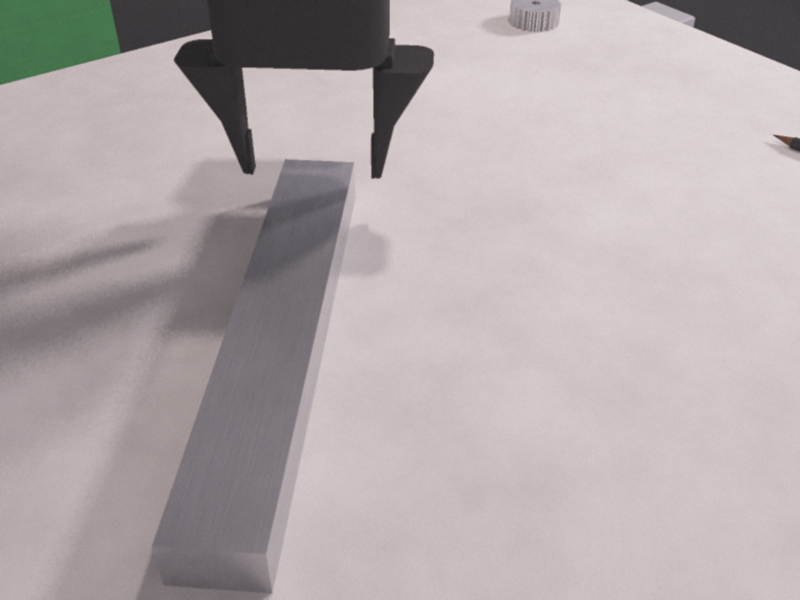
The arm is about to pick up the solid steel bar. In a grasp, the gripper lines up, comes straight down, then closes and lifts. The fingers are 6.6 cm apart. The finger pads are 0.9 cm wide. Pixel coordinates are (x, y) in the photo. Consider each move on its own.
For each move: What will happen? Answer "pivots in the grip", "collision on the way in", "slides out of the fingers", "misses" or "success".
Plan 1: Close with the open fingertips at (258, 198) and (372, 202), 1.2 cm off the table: pivots in the grip
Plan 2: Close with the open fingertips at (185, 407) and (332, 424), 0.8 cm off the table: pivots in the grip
